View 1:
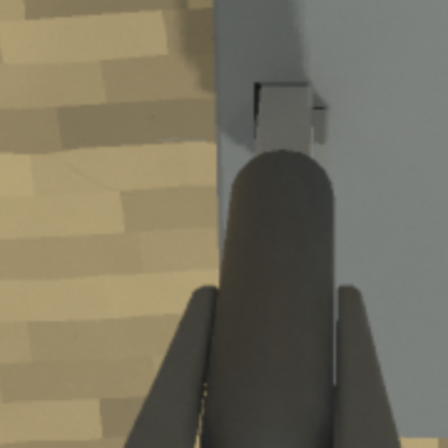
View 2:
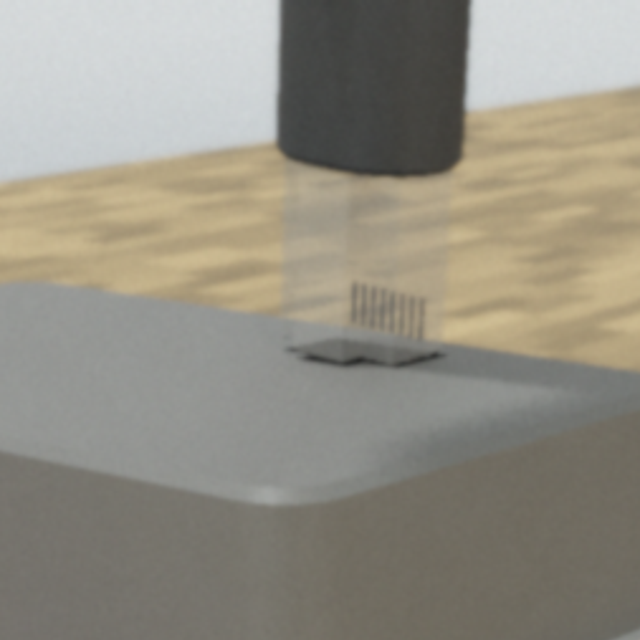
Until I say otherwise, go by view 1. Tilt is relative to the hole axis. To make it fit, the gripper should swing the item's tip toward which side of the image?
Right
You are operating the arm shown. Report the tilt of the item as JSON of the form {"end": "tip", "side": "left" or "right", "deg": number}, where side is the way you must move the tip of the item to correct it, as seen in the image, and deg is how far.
{"end": "tip", "side": "right", "deg": 2}
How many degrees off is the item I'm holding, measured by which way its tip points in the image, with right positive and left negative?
-2°
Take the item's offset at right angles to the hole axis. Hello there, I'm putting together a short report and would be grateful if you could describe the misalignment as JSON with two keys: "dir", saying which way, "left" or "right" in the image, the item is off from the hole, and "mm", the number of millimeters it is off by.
{"dir": "right", "mm": 1}
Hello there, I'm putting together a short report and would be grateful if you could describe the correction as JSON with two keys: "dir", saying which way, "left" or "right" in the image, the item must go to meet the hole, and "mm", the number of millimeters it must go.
{"dir": "left", "mm": 1}
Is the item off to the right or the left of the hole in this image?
The right
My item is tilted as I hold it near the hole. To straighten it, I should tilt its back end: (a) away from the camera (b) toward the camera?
a
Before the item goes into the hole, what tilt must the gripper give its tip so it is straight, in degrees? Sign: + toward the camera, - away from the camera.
+5°
